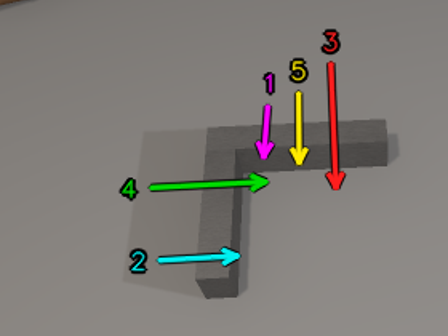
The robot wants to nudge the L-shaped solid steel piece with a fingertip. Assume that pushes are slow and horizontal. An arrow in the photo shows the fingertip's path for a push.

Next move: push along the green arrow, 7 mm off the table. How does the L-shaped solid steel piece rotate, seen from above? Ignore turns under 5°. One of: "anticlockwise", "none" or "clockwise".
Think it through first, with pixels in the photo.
The push goes from (151, 187) to (265, 181).
In the photo, it goes mostly right.
The center of mass is at (266, 178).
The push's line passes through the center of mass.
Pushing right, through the center of mass, slides it with almost no turn.
Answer: none
